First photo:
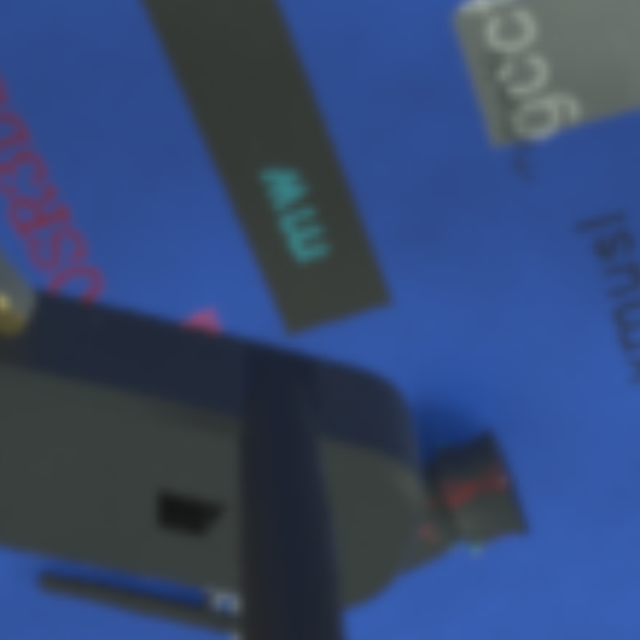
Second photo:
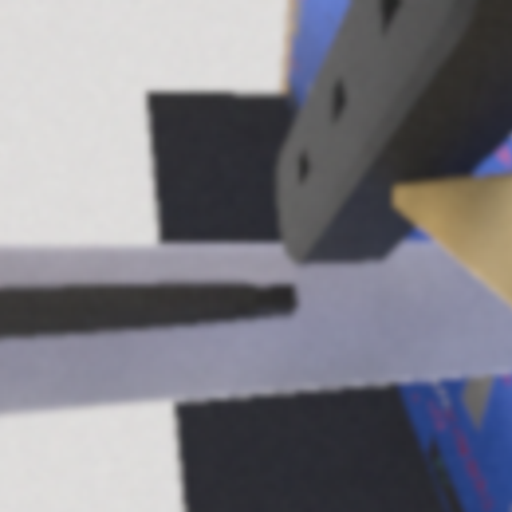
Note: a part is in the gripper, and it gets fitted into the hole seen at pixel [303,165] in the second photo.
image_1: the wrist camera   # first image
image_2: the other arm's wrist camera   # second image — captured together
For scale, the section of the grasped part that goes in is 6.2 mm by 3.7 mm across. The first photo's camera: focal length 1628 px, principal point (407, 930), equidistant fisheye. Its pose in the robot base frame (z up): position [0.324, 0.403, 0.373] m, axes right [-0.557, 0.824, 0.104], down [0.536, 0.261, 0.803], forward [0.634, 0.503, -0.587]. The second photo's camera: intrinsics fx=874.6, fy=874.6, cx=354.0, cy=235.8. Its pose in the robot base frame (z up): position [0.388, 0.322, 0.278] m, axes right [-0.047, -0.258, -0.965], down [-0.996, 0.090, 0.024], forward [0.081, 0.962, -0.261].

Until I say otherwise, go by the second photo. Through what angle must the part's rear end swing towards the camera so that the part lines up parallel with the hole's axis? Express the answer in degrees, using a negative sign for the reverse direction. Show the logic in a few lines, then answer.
If it were straight, the part would be seen about 78° from end-on
It's seen about 78° from end-on
Its rear end leans 78 - 78 = 0°
=> 0
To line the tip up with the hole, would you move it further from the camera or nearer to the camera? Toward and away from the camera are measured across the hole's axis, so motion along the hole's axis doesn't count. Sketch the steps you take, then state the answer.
The second photo: tip at (294, 299), hole at (303, 165)
The first photo: tip at (274, 365), hole at (186, 515)
Let g be the gap along the axis, d the offset away from the second photo's camera, and s the offset downward in the second photo
s ≈ 20.0 mm
In the second photo it looks 1.5 mm out along the axis: 0.98 g + 0.22 d - 0.02 s = 1.5
In the first photo it looks 7.6 mm across the axis (right is positive): 0.83 d + 0.56 s = 7.6
Solving: g = 2.9 mm, d = -4.3 mm
=> further
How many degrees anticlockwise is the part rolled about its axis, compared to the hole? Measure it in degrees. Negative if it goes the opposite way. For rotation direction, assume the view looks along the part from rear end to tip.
+2
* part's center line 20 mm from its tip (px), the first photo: (283, 505)
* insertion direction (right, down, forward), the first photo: [-0.10, -0.80, 0.59]
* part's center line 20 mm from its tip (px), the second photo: (154, 306)
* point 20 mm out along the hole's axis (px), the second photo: (169, 165)
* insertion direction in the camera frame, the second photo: [0.96, -0.03, 0.27]
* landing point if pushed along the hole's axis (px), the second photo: (313, 298)
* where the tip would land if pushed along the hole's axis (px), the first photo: (272, 347)
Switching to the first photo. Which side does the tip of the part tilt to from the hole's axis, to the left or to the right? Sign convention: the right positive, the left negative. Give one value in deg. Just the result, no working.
0
